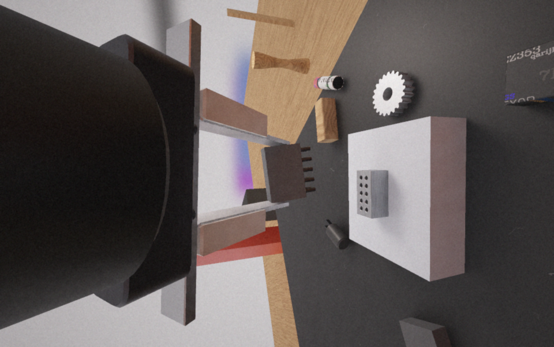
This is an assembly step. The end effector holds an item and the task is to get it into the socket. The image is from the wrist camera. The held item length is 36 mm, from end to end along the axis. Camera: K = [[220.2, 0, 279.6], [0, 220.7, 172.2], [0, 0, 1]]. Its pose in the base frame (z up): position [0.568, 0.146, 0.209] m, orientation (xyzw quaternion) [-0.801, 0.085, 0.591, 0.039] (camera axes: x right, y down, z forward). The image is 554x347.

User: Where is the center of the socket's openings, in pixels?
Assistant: [363, 193]
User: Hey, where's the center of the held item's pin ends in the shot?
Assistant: [310, 168]
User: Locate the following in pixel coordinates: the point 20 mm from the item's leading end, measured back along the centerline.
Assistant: [286, 172]
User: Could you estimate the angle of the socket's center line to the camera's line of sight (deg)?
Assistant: 52
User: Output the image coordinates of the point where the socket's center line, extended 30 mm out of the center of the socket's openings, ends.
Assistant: [337, 195]
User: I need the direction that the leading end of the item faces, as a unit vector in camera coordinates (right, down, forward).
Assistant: [0.96, -0.14, 0.23]
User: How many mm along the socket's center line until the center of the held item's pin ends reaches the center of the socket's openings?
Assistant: 71.6 mm
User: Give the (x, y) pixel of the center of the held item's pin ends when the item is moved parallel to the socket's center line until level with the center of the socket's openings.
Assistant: [383, 166]
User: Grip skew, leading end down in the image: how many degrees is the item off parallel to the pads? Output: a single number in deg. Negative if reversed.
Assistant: -9
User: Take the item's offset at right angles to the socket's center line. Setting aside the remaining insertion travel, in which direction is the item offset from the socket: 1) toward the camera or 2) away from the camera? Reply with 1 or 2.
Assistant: 1
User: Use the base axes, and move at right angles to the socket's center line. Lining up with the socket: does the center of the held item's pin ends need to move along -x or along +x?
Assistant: -x
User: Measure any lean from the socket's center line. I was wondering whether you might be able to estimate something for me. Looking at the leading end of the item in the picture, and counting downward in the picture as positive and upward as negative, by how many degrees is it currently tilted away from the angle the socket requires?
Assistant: -5°
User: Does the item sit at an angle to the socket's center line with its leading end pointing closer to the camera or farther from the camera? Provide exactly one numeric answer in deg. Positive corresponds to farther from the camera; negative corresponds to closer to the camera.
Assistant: -4
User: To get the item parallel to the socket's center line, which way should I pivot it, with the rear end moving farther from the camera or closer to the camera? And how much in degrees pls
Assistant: 4° closer
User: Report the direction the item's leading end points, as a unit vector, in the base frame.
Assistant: [0.09, 0.08, -0.99]
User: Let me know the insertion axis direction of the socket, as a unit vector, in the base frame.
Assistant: [0.00, 0.00, -1.00]
